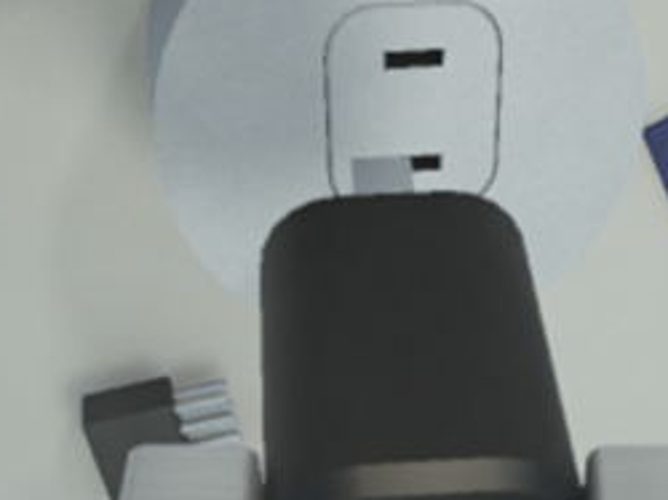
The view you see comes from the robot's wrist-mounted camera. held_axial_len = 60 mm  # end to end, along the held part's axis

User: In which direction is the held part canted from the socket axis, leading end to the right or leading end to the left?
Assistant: right
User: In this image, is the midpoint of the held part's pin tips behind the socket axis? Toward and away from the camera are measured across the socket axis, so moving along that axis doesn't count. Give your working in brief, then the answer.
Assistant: Leading end at [381, 212], socket at [413, 112]
Gap along the axis ≈ 14.4 mm
Pushed straight in, it lands at [363, 155]
Its miss has a component of 22.5 px away from the viewer
Scale that way ≈ 7.98 px/mm
Offset = 22.5 / 7.98 = 2.8 mm
=> yes
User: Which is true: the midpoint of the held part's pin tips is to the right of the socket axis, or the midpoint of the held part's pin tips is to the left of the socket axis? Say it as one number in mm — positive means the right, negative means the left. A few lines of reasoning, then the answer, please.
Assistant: Leading end at [381, 212], socket at [413, 112]
Gap along the axis ≈ 14.4 mm
Pushed straight in, it lands at [363, 155]
Its miss has a component of 62.2 px to the left
Scale that way ≈ 8.54 px/mm
Offset = 62.2 / 8.54 = 7.3 mm
=> -7.3
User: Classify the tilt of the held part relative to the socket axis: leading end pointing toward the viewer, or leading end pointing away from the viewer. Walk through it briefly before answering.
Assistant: If it were straight, the held part would be seen about 28° from end-on
It's seen about 33° from end-on
Its tail end leans 33 - 28 = 5° away from the viewer, so its leading end points toward the viewer
=> toward
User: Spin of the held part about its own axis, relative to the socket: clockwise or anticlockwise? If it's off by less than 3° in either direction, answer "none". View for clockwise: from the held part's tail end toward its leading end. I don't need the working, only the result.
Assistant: none
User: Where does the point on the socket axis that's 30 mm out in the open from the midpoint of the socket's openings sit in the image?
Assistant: [461, 234]
